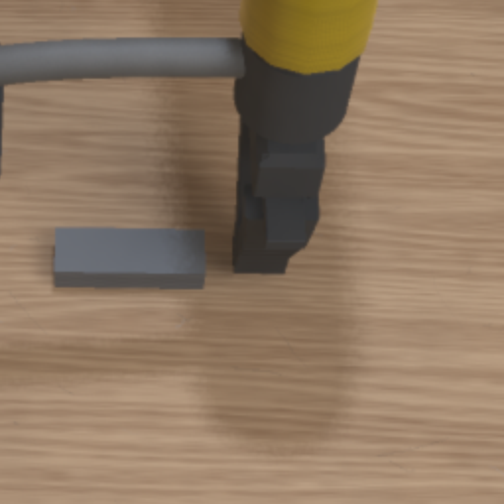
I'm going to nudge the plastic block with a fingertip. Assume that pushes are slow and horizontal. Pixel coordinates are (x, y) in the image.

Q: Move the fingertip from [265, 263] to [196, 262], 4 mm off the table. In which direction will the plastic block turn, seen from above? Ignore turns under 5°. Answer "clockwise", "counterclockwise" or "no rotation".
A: no rotation
